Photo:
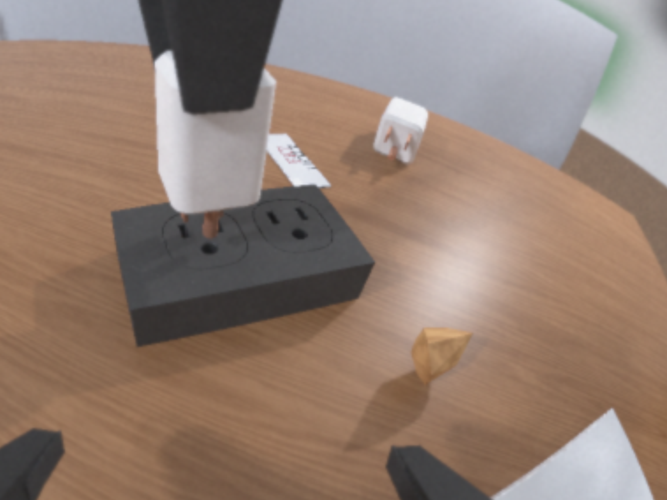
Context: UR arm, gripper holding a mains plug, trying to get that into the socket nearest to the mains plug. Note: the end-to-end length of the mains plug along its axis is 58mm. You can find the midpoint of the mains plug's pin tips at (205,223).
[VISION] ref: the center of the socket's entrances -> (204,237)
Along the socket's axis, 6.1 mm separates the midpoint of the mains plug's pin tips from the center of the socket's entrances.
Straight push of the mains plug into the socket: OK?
Yes. It's lined up and straight, so slide it straight in.
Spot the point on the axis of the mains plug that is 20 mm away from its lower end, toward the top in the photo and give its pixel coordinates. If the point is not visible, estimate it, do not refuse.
(207,175)
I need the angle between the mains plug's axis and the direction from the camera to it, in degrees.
50 deg
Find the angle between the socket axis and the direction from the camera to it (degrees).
48 deg
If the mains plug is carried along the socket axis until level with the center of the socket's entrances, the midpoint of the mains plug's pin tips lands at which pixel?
(204,237)
